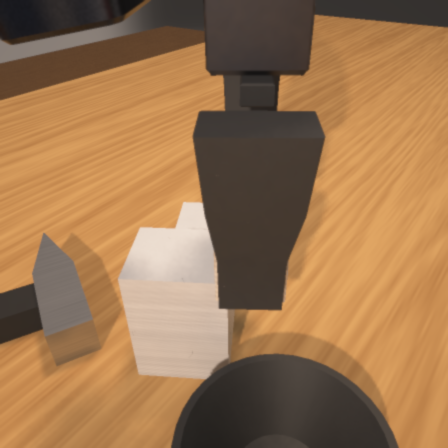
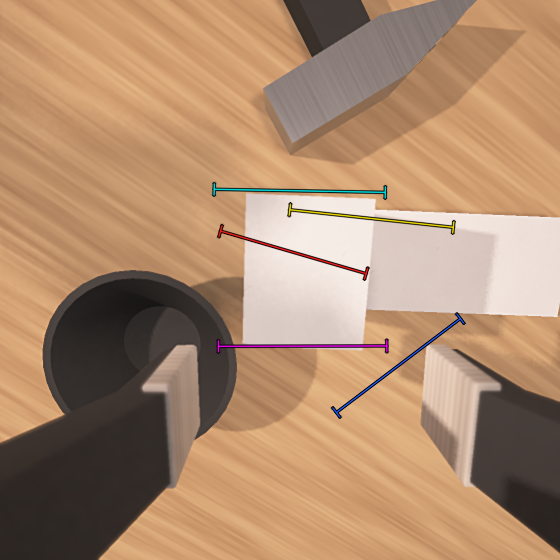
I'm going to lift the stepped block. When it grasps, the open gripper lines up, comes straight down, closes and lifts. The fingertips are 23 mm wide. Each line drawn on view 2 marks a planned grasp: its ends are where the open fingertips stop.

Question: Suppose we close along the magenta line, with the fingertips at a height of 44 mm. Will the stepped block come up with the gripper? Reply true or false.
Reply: true
